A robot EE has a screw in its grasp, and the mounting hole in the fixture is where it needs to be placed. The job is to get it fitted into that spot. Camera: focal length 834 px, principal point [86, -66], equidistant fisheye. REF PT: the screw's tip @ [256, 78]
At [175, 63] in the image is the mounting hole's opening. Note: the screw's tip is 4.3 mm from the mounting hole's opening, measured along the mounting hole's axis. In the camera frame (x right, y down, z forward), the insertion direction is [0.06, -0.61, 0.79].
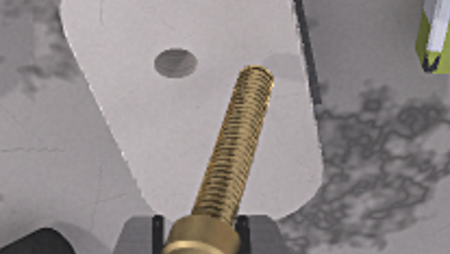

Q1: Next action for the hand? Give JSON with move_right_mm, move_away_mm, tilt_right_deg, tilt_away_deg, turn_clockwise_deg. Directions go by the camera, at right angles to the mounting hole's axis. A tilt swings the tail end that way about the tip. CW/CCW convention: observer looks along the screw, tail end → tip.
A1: {"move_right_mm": -12.8, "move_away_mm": -0.3, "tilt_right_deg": 15, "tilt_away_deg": 10, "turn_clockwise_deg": 0}
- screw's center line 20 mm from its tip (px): [229, 165]
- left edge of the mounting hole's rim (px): [153, 65]
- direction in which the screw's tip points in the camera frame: [0.34, -0.47, 0.81]
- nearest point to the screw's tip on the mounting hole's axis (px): [176, 83]
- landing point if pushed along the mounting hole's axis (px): [254, 59]
